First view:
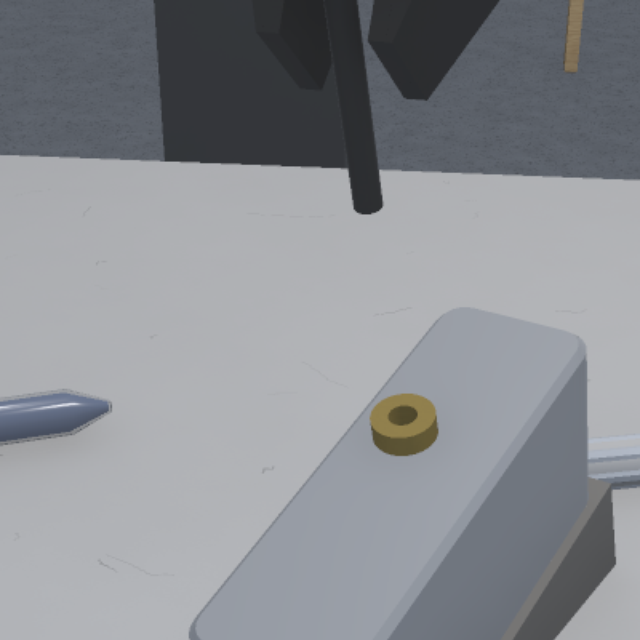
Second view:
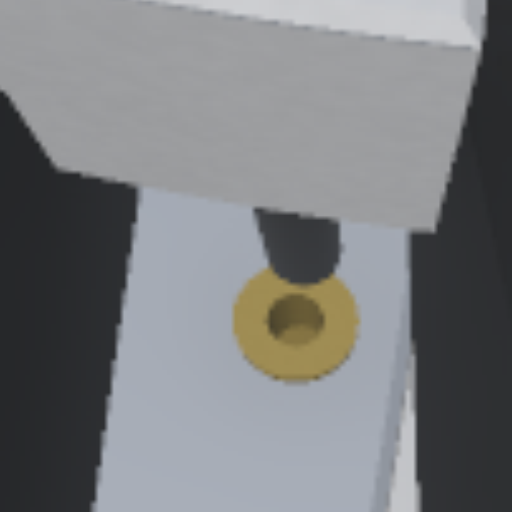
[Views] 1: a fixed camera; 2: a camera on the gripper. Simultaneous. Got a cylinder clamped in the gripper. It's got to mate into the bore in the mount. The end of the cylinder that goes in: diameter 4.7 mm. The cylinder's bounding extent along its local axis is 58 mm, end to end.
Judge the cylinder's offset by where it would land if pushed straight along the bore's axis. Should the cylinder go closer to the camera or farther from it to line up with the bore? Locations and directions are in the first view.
Closer

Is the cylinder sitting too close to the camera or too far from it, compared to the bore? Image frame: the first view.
Too far

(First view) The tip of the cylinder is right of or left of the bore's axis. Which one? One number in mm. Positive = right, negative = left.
-0.9
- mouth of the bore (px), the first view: [402, 415]
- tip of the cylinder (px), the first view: [368, 205]
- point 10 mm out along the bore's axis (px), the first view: [396, 372]
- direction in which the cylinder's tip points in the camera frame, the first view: [0.12, 0.65, 0.75]
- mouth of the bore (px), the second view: [295, 320]
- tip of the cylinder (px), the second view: [303, 251]
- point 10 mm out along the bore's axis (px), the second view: [293, 306]
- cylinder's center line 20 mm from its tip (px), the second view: [290, 169]
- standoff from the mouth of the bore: 42.9 mm
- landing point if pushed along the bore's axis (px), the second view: [310, 328]
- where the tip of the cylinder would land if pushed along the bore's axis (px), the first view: [397, 411]
